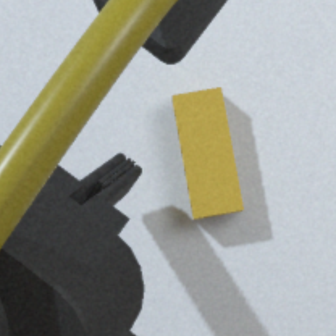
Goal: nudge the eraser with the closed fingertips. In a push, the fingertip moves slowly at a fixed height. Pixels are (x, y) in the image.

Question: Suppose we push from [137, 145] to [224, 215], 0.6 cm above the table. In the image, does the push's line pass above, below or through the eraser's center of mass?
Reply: Below it

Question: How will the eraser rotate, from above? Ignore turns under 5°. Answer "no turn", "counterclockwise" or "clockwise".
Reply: counterclockwise
